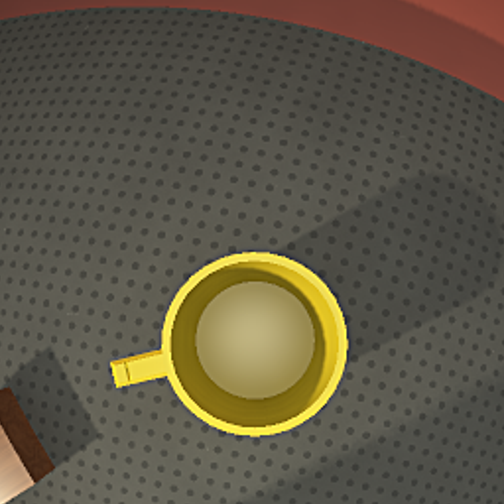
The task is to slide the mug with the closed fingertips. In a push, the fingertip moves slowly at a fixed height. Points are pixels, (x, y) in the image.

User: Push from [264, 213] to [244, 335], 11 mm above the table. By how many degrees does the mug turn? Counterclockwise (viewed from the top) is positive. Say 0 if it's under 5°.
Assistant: 0
